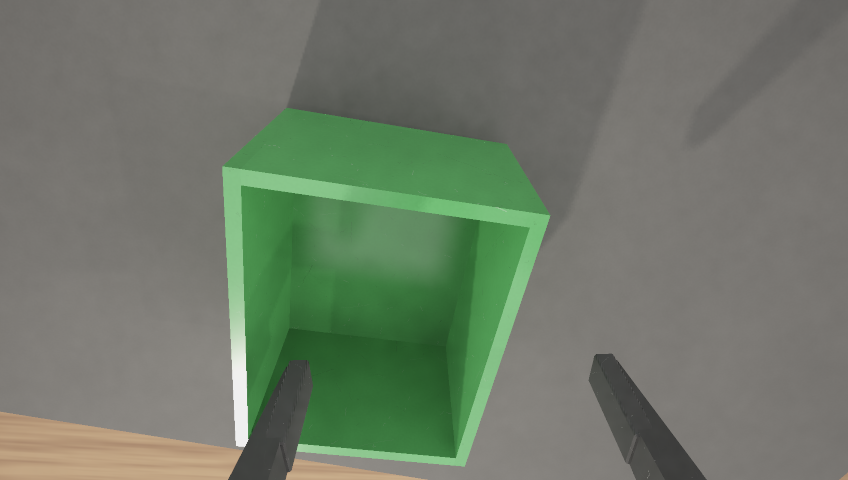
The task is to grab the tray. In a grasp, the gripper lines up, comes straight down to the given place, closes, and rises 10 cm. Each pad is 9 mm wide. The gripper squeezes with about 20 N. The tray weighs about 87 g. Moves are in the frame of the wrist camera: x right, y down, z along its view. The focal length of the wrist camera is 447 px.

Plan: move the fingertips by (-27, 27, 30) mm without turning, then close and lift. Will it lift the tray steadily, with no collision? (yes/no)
no
